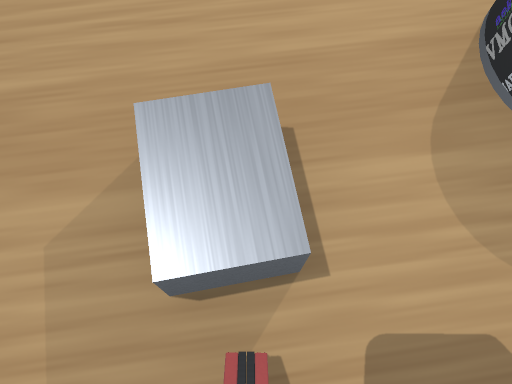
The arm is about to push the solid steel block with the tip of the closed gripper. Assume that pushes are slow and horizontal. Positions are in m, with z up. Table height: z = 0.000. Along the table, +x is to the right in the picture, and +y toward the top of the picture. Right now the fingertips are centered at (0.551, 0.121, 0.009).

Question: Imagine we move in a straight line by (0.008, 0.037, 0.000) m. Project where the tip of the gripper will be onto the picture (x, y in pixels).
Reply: (273, 241)

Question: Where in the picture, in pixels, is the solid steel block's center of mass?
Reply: (219, 190)

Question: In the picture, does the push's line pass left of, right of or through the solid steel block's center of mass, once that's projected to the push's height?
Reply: Right of it

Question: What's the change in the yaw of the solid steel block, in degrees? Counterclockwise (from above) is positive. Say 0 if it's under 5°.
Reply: 14

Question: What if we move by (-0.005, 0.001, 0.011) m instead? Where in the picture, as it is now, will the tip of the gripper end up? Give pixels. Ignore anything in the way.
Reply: (227, 363)

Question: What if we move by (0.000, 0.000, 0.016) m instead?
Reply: (246, 367)
